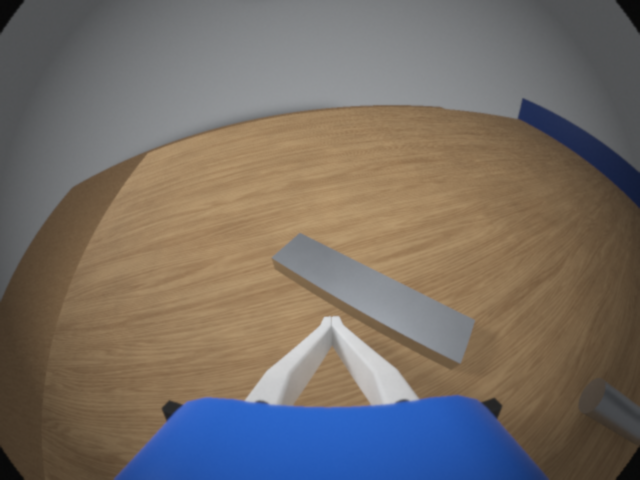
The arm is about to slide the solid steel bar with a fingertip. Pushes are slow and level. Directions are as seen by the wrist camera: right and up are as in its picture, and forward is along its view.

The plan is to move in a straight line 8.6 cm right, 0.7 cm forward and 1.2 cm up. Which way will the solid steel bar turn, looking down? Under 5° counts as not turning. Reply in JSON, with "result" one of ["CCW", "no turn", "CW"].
{"result": "CCW"}
